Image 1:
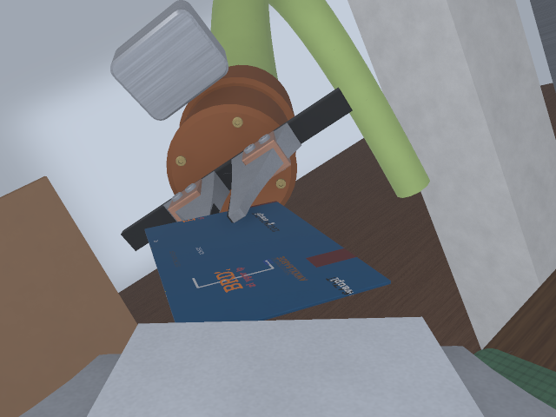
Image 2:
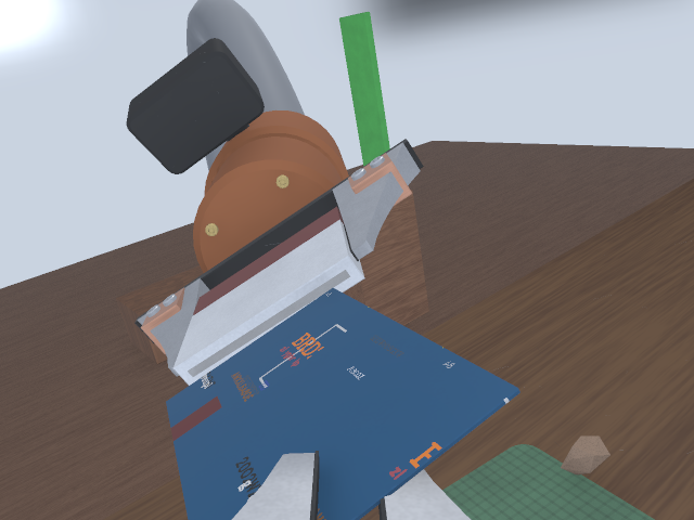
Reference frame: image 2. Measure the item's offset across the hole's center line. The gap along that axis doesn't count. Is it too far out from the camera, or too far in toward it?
Too far out from the camera, 1 mm.

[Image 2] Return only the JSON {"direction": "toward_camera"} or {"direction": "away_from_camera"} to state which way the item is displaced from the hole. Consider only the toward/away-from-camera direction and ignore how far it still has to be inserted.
{"direction": "away_from_camera"}

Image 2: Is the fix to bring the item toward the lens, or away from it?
Toward the lens, 1 mm.

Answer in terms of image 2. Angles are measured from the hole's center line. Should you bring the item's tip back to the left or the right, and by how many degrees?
The right, 14°

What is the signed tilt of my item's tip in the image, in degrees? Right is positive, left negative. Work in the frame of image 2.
-14°

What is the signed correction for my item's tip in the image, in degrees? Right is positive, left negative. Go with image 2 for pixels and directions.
14°

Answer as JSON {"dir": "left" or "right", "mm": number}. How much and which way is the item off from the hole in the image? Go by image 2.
{"dir": "left", "mm": 3}

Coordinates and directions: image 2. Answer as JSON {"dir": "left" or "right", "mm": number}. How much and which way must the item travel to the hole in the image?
{"dir": "right", "mm": 3}

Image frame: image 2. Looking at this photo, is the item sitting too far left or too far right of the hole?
It's sitting too far left.

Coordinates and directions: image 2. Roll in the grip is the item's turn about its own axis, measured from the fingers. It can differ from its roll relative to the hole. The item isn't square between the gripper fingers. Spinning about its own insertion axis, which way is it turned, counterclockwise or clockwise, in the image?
counterclockwise

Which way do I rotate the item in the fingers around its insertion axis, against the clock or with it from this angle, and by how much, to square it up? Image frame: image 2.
With the clock, 29°

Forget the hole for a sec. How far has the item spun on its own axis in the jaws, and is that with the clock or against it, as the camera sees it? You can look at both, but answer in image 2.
29 degrees against the clock

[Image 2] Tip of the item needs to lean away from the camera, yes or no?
No

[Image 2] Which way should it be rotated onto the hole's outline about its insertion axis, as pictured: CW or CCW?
CCW

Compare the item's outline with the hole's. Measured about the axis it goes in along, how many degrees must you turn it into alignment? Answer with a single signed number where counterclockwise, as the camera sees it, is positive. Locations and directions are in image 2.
+5 degrees

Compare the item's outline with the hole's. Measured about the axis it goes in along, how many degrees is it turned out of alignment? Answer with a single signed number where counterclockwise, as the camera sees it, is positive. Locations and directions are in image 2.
-5 degrees
